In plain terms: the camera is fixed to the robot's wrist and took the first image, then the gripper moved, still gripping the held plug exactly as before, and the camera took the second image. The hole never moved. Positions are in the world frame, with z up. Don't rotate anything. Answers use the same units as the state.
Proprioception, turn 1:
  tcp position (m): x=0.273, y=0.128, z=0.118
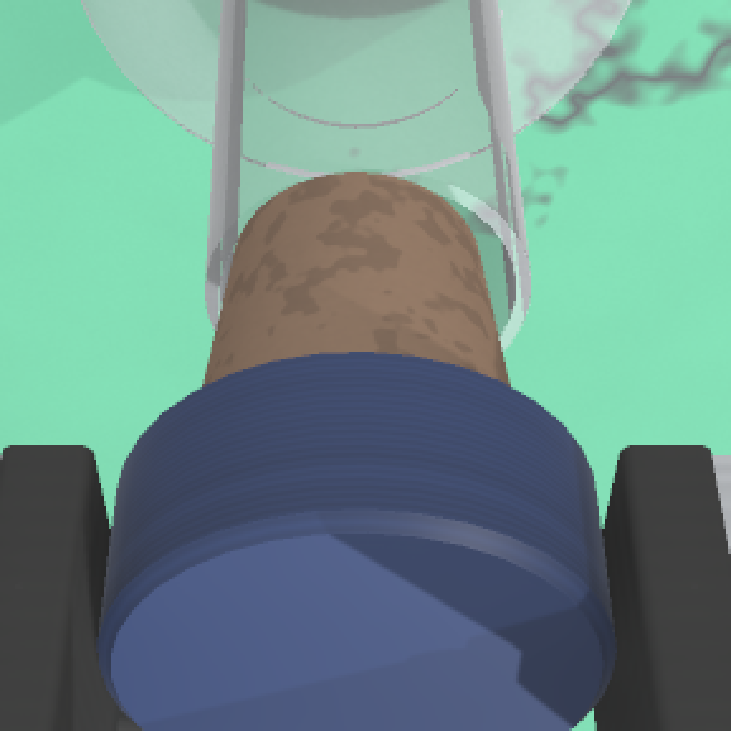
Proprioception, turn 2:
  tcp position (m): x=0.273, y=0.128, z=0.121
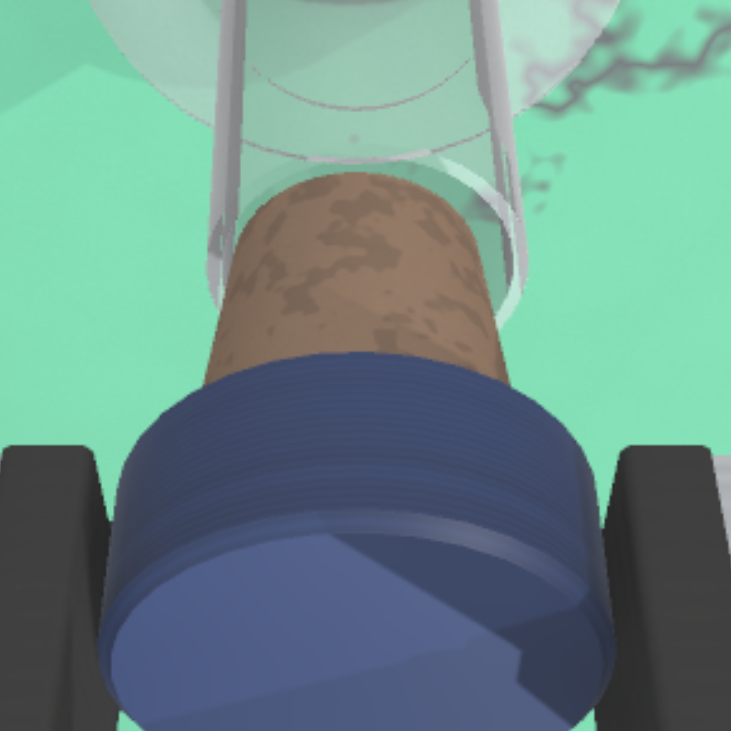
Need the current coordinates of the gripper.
x=0.273, y=0.128, z=0.121
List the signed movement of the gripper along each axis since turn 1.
x=0.000, y=0.000, z=0.003
